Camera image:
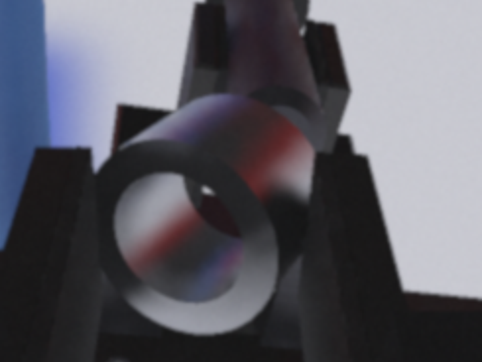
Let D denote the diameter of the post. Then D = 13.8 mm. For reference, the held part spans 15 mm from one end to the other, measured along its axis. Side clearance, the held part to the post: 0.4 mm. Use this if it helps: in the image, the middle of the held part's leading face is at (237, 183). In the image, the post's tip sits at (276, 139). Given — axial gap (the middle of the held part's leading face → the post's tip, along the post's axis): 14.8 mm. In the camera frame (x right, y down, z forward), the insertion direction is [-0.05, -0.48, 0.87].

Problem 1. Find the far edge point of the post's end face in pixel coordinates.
(279, 171)
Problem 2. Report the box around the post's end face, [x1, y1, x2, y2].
[240, 106, 313, 172]
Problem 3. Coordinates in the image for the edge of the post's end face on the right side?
(313, 136)
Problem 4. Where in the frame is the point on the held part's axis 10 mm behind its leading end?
(199, 219)
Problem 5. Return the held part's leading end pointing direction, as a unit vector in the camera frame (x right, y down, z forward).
[0.37, -0.38, 0.85]
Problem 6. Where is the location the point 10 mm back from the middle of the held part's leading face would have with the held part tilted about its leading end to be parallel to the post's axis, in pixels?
(239, 229)
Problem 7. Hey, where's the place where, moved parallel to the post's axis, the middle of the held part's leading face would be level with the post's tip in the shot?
(235, 130)
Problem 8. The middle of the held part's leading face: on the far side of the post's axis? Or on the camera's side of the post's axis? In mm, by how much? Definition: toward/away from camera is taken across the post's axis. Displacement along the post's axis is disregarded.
2.0 mm to the camera's side
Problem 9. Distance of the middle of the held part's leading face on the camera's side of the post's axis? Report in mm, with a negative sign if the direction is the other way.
2.0
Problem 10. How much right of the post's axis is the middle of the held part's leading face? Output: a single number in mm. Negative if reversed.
-5.3
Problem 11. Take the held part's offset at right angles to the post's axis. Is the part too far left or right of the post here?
left
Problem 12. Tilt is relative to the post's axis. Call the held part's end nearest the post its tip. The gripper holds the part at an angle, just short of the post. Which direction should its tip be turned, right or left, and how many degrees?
Left, 25 degrees
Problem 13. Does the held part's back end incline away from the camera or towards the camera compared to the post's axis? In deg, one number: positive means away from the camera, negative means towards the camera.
-7
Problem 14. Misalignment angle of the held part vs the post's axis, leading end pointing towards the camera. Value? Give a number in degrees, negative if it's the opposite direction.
-7
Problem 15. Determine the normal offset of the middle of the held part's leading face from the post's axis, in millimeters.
5.7
